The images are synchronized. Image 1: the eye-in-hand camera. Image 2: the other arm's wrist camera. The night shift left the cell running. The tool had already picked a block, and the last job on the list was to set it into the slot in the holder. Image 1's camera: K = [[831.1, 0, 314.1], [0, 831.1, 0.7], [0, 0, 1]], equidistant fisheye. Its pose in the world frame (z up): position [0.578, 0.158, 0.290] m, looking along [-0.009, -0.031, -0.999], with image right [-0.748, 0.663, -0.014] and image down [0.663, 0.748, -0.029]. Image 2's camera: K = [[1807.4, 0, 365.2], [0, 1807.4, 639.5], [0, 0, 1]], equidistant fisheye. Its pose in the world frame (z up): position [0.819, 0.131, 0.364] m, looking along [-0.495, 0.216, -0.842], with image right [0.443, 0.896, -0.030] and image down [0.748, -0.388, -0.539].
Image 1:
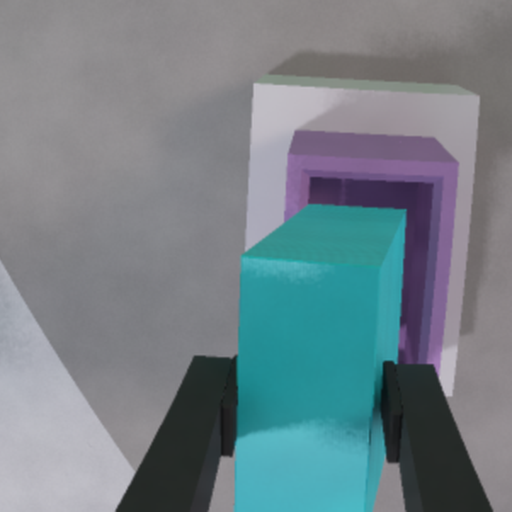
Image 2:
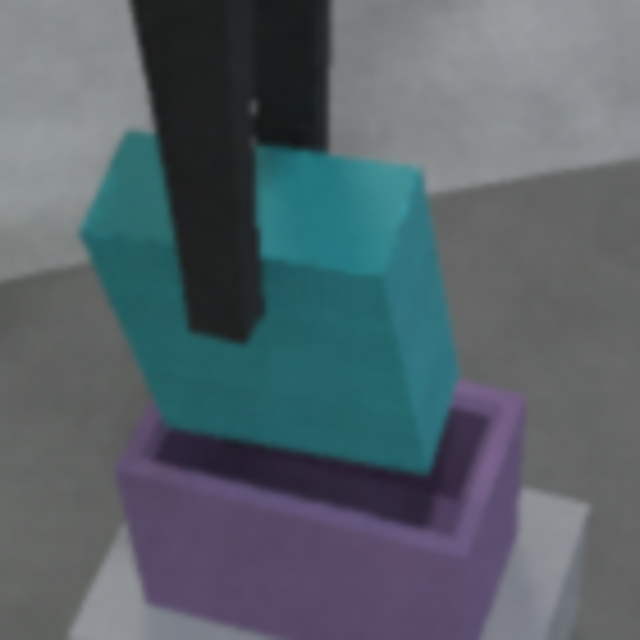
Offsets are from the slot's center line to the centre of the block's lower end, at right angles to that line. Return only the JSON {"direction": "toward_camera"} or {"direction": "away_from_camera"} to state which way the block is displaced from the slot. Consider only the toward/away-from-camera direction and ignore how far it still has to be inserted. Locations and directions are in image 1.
{"direction": "toward_camera"}

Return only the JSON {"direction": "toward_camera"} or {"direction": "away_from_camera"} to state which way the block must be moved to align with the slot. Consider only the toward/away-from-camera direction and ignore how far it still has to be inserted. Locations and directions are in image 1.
{"direction": "away_from_camera"}

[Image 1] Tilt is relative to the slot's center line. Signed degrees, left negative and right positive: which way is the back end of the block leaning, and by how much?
-8°

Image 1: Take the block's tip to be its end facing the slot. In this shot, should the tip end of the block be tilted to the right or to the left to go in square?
It should be tilted to the left.

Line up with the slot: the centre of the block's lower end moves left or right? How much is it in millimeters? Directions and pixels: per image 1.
3 mm right

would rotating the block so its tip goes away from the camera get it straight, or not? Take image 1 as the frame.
no

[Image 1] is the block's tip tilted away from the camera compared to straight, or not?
yes
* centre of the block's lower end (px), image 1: (352, 315)
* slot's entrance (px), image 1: (363, 299)
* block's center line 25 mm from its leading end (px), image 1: (335, 348)
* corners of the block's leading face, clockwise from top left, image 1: (309, 203), (406, 209), (393, 420), (300, 412)
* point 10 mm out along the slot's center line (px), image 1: (365, 312)
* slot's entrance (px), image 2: (321, 431)
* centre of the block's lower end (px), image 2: (312, 400)
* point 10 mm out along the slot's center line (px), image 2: (319, 397)
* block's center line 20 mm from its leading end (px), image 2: (292, 340)
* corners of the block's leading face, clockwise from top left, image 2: (204, 332), (460, 375), (428, 475), (166, 427)
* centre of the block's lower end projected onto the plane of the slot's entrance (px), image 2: (315, 443)
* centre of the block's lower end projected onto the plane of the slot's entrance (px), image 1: (350, 298)

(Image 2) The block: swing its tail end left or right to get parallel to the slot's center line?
right

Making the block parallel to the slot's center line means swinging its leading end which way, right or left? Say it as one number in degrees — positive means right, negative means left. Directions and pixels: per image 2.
-7

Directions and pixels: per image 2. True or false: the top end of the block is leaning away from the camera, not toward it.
False

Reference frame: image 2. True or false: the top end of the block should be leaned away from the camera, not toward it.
True
